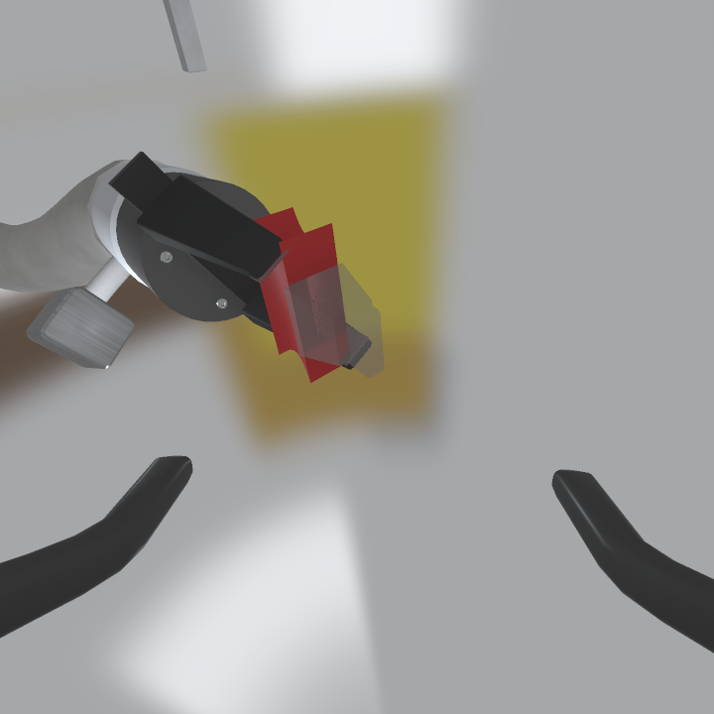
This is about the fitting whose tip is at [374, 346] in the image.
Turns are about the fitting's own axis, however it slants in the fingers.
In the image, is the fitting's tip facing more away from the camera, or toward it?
Toward
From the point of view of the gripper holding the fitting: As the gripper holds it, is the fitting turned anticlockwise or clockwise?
Anticlockwise
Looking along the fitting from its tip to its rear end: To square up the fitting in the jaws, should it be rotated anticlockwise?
Yes
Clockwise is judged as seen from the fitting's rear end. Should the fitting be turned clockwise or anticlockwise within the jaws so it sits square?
Clockwise
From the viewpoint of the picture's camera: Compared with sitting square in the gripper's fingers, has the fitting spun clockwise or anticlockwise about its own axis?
Clockwise
